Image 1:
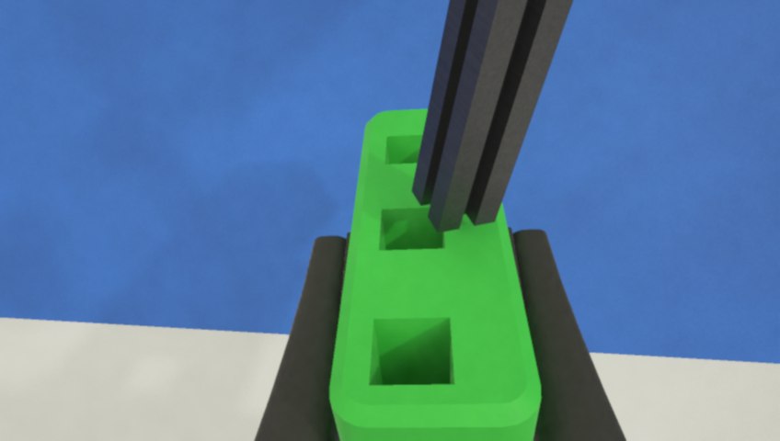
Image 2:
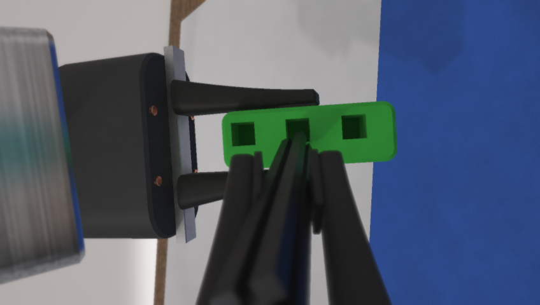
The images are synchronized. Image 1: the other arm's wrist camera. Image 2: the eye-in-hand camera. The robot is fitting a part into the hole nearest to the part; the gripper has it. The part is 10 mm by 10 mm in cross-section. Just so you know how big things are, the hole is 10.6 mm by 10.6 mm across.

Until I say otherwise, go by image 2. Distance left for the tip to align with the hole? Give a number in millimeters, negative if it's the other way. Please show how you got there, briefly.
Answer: Tip at (297, 145), hole at (297, 130)
Gap along the axis ≈ 4.7 mm
Pushed straight in, it lands at (297, 145)
Its miss has a component of 0.3 px left
Scale that way ≈ 2.27 px/mm
Offset = 0.3 / 2.27 = 0.1 mm
=> -0.1

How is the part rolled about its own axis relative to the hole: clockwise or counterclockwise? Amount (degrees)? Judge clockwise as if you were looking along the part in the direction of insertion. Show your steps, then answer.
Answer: Across its tip, its midline runs from (287, 150) to (307, 140)
Matched to the hole, that would run from (285, 146) to (309, 144)
So it's rolled about 24° counterclockwise
=> counterclockwise, 24 degrees

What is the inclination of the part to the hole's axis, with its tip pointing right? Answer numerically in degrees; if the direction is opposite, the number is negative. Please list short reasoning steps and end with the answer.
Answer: Tip at (297, 145)
50 mm back along its center line: (289, 179)
If it were straight, that would be at (295, 146)
The difference has a component of 6.0 px left
At about 3.36 px/mm, that's 6.0 / 3.36 = 1.8 mm
Its back end leans asin(1.8 / 50) = 2° that way, so its tip points right
=> 2

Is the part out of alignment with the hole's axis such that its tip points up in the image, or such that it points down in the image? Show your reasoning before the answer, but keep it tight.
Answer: Tip at (297, 145)
50 mm back along its center line: (289, 179)
If it were straight, that would be at (295, 146)
The difference has a component of 33.5 px down in the image
At about 3.35 px/mm, that's 33.5 / 3.35 = 10.0 mm
Its back end leans asin(10.0 / 50) = 12° that way, so its tip points up in the image
=> up

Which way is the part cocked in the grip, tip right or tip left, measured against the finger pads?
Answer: right

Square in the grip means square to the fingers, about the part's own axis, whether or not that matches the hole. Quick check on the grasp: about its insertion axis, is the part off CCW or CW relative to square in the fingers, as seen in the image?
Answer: CCW

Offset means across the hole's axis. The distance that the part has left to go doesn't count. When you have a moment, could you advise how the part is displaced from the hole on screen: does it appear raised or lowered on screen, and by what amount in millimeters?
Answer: Lowered, 6.7 mm

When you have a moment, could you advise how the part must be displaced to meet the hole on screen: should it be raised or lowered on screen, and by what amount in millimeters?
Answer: Raised, 6.7 mm
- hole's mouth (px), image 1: (411, 227)
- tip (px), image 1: (452, 206)
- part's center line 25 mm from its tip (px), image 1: (492, 59)
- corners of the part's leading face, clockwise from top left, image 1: (411, 191), (465, 182), (494, 222), (437, 233)
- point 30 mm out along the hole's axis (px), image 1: (401, 53)
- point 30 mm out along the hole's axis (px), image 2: (297, 127)
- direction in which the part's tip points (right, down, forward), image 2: [0.12, -0.22, 0.97]
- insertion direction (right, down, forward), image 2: [0.08, -0.02, 1.00]
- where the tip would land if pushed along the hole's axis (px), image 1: (452, 228)
